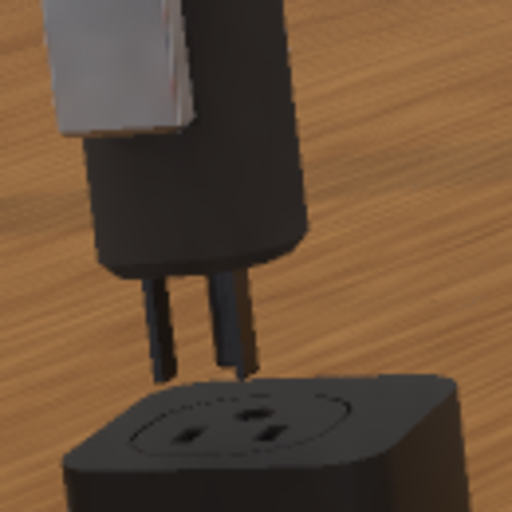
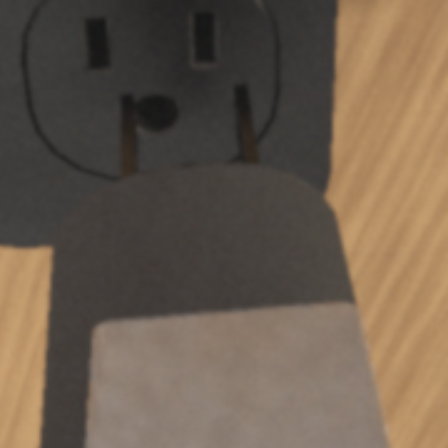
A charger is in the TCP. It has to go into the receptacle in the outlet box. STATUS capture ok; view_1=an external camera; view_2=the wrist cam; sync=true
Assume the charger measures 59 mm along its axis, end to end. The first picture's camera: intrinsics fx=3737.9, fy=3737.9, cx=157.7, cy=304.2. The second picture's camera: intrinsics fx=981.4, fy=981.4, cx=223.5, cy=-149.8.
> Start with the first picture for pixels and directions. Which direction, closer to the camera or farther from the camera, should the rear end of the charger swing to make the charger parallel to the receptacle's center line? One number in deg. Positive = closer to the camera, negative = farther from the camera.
+5

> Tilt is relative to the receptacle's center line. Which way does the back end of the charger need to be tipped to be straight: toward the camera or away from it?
The back end needs to be tipped toward the camera.

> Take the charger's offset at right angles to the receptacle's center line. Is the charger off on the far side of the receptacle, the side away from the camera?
Yes

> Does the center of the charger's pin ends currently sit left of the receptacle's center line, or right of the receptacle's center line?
left

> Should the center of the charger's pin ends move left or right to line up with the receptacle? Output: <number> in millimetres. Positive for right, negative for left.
+2

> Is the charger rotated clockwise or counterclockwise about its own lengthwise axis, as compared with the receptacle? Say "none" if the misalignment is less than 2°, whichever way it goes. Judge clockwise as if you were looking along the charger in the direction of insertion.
none

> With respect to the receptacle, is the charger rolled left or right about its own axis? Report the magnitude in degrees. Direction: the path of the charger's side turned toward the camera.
1° right

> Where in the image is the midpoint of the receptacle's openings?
(240, 425)

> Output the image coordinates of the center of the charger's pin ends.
(218, 372)

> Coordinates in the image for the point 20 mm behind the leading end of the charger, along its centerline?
(202, 237)

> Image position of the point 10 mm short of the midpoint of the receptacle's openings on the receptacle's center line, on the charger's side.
(232, 358)

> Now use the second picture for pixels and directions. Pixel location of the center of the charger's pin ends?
(187, 139)

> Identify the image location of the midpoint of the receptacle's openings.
(153, 77)

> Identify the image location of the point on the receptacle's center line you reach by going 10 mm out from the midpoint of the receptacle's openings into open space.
(153, 135)

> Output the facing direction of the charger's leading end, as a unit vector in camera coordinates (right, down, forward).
[-0.10, -0.51, 0.86]

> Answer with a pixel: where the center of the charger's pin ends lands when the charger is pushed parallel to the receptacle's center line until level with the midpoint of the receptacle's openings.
(185, 98)

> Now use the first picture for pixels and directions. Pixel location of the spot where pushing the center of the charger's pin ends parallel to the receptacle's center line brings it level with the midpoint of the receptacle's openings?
(224, 419)

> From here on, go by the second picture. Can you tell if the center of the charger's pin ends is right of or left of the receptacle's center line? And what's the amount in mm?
4 mm right

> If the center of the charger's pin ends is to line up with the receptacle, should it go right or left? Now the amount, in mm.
4 mm left

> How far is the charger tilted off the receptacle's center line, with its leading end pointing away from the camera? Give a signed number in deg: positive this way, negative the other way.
-5

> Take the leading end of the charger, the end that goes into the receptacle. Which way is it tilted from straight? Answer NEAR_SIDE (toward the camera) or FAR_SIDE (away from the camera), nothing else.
NEAR_SIDE
